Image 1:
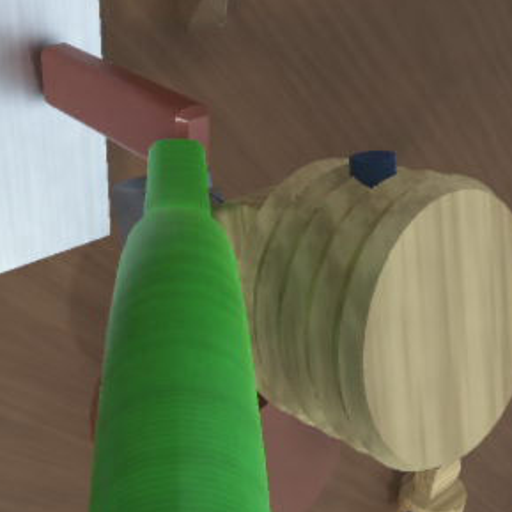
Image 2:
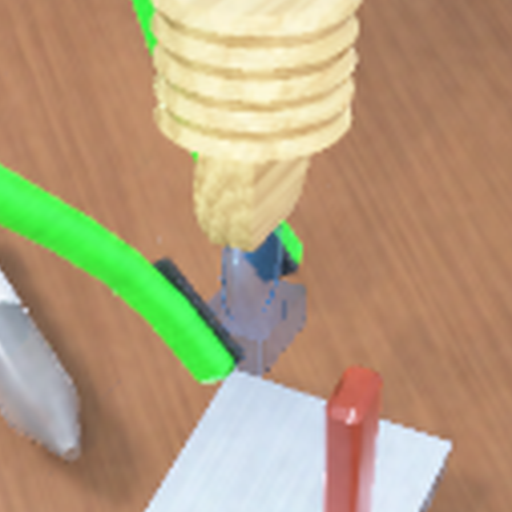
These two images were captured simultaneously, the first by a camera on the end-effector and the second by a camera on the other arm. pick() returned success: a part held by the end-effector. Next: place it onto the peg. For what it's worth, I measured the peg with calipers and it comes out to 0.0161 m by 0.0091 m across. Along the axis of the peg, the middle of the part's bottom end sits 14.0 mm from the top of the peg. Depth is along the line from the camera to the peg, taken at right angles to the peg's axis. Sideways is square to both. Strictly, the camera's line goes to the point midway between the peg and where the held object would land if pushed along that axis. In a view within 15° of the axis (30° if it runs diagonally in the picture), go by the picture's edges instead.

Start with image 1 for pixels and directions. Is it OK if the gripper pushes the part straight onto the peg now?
Not yet. Swing the part's rear end 9° down in the image and 11° farther from the camera, pivoting on its leading end. Shift the part 19 mm up in the image and 11 mm farther from the camera. Then push it straight on.

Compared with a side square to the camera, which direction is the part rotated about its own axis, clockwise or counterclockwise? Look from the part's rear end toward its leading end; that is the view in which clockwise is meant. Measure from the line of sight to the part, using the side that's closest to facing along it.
Counterclockwise

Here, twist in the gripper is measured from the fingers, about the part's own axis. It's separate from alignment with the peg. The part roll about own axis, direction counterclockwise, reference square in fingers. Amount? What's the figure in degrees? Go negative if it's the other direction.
0
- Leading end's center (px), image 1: (157, 233)
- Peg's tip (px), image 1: (198, 144)
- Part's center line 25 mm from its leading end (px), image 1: (236, 259)
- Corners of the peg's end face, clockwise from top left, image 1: (188, 120), (208, 115), (207, 167), (188, 173)
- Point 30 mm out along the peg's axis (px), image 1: (298, 194)
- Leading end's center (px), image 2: (250, 340)
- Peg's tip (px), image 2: (353, 388)
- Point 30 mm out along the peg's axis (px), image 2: (358, 286)
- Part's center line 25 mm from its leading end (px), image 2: (252, 229)
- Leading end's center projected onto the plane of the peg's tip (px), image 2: (253, 384)
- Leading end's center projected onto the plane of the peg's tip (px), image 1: (116, 206)
